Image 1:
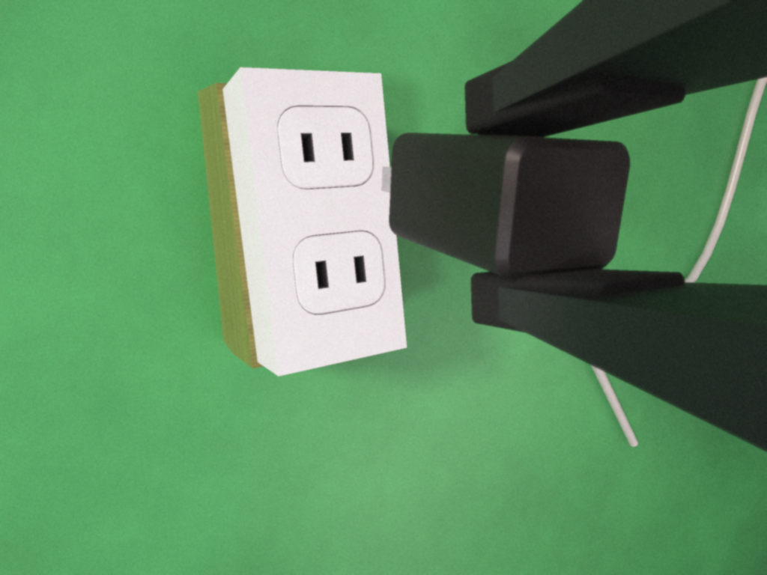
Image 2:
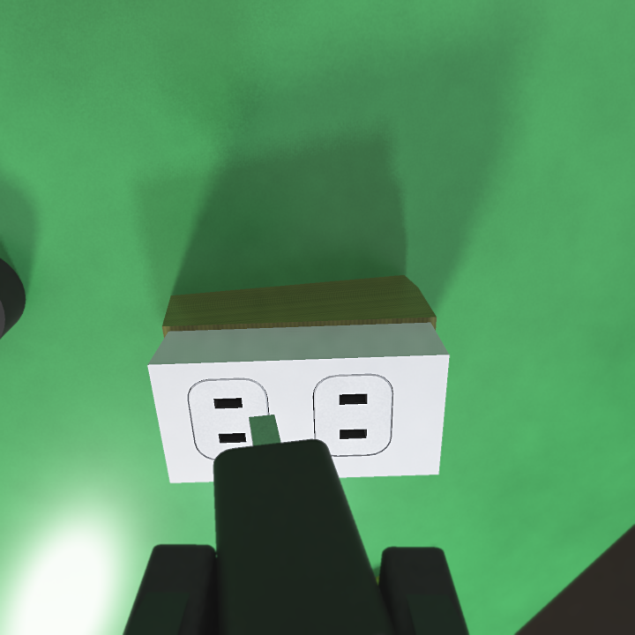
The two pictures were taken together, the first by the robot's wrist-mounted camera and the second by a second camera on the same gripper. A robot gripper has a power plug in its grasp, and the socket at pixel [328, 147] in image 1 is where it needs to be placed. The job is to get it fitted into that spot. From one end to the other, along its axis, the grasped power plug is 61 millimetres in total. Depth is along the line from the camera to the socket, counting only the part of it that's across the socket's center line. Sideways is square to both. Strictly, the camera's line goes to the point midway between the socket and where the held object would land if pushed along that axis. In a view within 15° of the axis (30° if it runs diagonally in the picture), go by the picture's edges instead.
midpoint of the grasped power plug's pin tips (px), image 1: (404,178)
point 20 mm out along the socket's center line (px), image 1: (356,134)
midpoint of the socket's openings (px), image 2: (230,420)
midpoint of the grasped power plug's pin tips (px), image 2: (262,438)
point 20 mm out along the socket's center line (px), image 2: (219,465)
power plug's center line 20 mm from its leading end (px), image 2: (272,497)
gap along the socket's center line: 23.7 mm
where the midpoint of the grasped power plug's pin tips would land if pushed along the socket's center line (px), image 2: (268,387)
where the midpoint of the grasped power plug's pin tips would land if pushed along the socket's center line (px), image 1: (366,187)
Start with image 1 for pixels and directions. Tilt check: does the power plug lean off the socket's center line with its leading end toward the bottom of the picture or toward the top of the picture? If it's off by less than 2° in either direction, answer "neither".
up
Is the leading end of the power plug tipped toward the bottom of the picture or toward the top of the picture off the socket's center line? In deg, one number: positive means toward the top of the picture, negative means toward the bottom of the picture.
+11
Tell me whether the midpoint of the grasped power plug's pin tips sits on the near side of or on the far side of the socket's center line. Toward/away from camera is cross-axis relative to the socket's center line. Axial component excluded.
far side
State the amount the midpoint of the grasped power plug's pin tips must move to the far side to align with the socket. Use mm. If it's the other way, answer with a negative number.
-8.0
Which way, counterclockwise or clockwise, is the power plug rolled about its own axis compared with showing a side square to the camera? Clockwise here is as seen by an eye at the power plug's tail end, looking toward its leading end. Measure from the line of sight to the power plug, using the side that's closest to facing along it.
counterclockwise
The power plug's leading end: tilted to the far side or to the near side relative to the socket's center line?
far side
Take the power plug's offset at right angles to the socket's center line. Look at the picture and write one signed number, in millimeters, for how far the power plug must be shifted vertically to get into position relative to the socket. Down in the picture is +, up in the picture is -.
-14.9 mm
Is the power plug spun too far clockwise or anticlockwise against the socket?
clockwise
